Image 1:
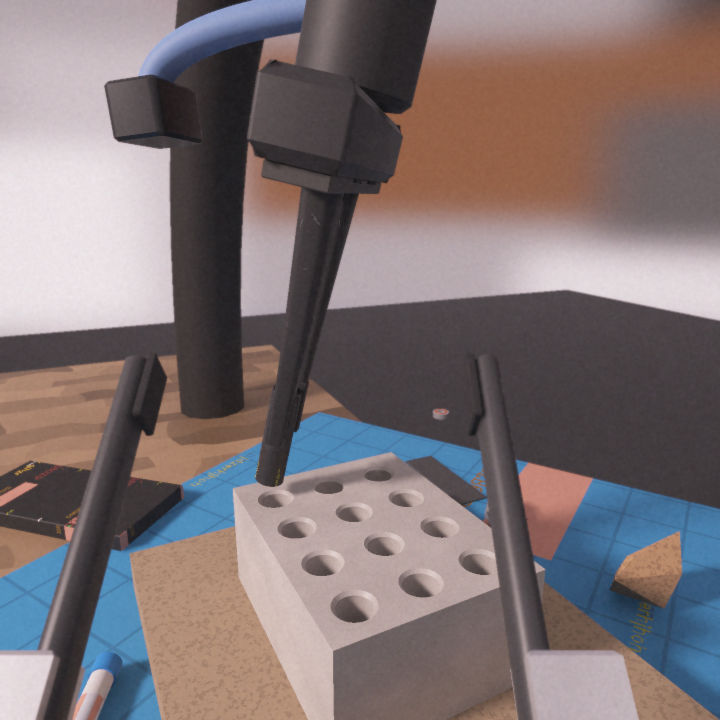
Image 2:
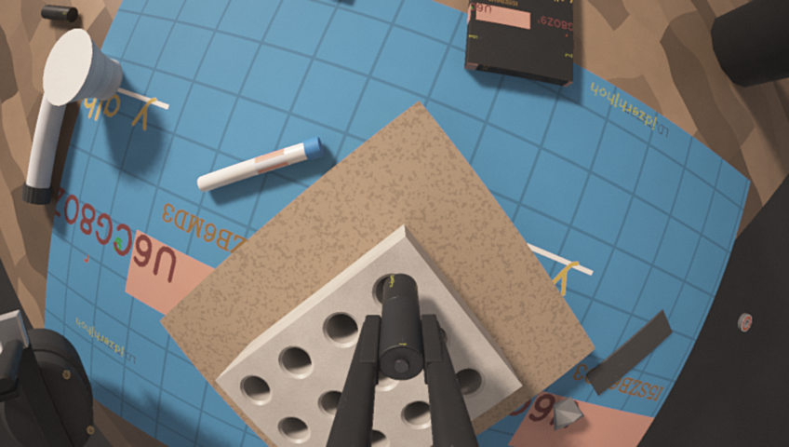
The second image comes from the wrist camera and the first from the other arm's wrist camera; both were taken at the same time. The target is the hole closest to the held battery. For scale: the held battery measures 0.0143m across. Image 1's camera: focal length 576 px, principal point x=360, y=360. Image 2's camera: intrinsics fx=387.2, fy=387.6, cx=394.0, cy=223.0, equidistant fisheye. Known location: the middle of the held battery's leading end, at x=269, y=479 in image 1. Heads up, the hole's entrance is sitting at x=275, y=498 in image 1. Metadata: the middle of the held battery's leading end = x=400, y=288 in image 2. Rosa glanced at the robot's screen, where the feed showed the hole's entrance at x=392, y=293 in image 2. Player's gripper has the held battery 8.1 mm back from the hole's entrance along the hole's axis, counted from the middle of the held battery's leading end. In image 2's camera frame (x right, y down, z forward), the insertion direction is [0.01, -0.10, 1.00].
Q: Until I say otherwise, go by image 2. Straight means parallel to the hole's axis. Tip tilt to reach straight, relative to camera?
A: 13° away from the camera.
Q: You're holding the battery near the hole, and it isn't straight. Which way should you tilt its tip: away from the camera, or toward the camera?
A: away
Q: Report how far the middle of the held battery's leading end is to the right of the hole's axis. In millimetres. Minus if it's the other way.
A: +3.5
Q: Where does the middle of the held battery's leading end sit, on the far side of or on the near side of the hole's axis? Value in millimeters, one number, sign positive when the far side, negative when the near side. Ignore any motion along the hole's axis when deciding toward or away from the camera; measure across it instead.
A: -4.5
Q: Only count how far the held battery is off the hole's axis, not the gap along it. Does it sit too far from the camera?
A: No.
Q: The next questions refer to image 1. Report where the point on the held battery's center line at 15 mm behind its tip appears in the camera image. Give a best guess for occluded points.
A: x=274, y=453
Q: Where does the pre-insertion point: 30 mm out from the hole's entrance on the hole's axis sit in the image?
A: x=273, y=443
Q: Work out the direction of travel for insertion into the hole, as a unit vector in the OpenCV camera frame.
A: [0.00, 0.96, 0.28]
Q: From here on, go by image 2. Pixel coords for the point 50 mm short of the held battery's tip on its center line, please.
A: x=401, y=364
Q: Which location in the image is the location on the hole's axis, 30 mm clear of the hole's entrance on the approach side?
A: x=390, y=315
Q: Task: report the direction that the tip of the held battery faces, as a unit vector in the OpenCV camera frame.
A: [0.01, -0.32, 0.95]
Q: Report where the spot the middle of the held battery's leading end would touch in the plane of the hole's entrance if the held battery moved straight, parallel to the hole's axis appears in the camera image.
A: x=400, y=283
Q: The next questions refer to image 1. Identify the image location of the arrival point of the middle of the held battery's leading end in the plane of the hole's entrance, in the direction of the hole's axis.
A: x=269, y=494
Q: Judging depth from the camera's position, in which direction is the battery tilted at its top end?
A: Toward the camera's position
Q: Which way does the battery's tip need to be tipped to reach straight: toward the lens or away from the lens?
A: Toward the lens, by 4°.
